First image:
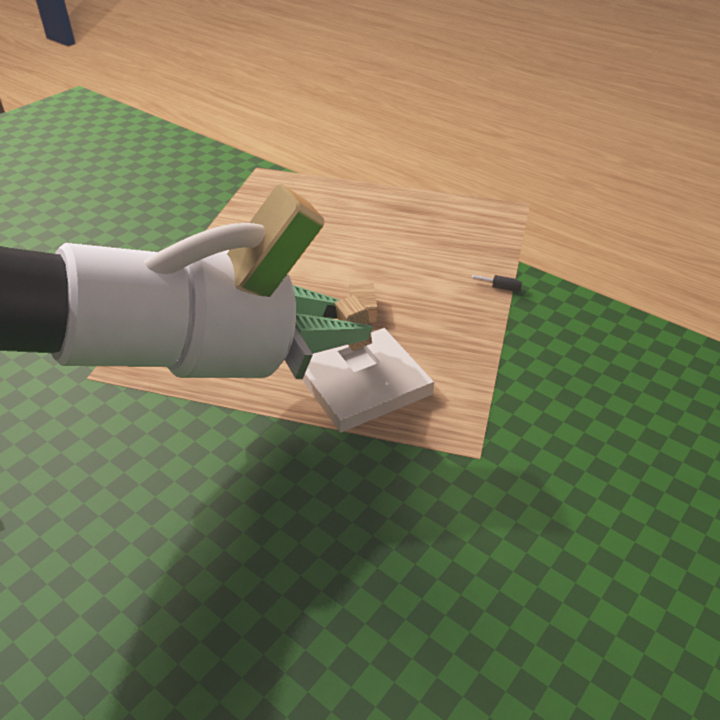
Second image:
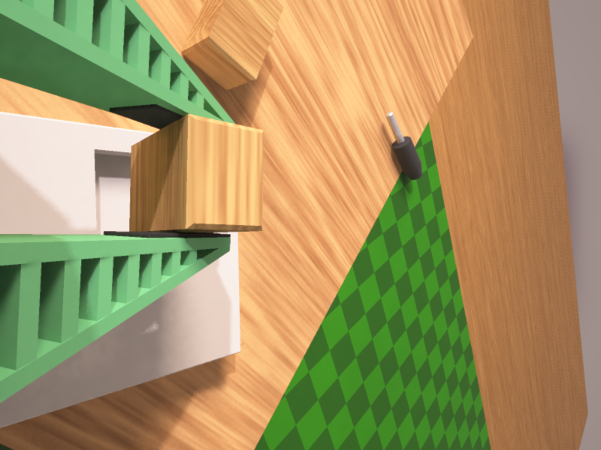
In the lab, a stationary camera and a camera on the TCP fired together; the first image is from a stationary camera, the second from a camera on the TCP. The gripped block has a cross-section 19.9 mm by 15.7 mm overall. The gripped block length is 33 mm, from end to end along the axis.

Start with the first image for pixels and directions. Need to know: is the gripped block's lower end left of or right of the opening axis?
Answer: Left
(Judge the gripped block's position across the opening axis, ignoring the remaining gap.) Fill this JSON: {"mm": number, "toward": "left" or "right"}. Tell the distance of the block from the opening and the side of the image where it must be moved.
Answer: {"mm": 1.2, "toward": "right"}
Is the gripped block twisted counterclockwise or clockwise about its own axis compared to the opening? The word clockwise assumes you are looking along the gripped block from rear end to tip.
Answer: Clockwise
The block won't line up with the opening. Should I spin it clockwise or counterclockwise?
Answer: Spin it 4° counterclockwise.
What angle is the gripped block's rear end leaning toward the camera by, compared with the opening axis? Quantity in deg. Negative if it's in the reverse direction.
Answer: 1
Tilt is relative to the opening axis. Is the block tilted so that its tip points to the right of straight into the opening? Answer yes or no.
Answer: yes
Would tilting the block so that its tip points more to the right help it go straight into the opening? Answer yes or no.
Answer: no
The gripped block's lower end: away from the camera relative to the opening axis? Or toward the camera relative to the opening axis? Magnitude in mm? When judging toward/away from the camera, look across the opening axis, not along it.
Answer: Away, 1.4 mm
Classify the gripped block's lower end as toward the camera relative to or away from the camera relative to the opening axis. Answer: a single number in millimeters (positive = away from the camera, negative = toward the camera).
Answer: 1.4
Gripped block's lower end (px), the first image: (356, 340)
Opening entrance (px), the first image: (358, 356)
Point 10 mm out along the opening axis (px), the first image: (358, 346)
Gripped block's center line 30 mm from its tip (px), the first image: (351, 308)
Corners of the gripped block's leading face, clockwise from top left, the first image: (342, 337), (360, 330), (371, 344), (353, 351)
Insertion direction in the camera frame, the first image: [0.00, 0.74, 0.67]
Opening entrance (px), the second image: (138, 201)
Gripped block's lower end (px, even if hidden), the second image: (162, 192)
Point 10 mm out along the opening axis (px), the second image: (156, 200)
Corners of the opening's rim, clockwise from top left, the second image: (94, 149), (174, 156), (176, 247), (97, 253)
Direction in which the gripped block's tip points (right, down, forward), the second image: [-0.64, 0.03, 0.77]
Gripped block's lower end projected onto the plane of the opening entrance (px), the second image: (137, 194)
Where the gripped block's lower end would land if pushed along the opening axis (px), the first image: (356, 355)
